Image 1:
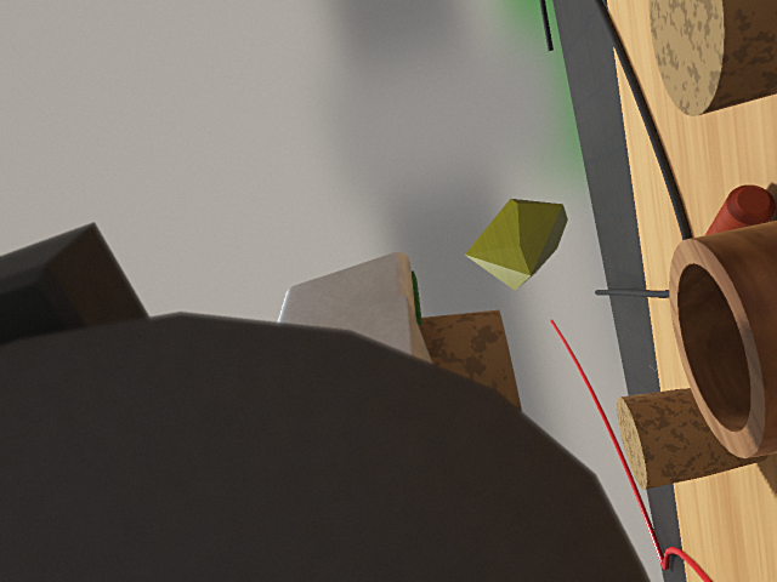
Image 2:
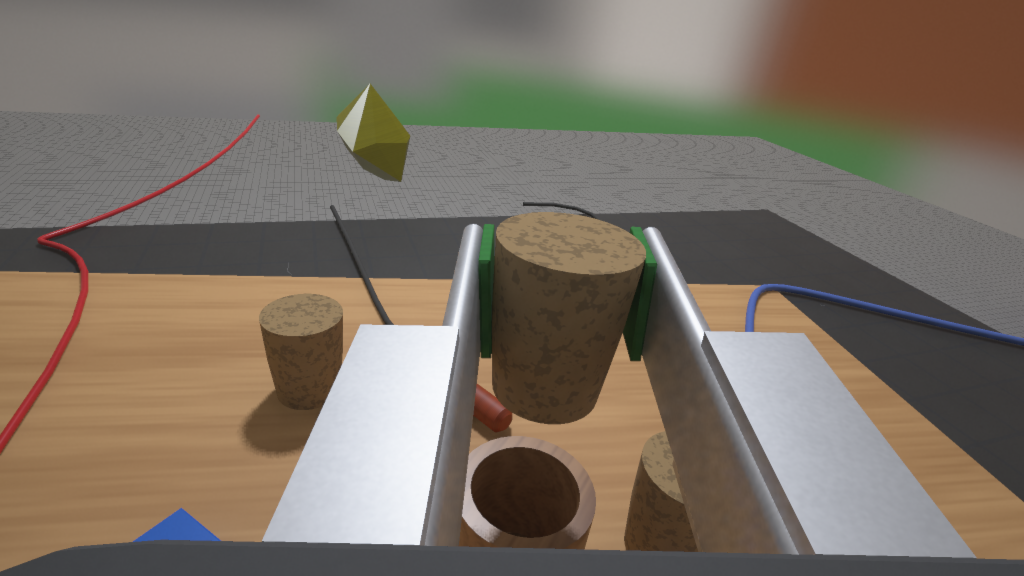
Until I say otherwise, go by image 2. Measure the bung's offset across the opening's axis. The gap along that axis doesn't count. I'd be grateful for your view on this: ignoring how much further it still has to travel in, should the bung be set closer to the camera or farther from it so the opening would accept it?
closer

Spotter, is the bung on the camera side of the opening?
No
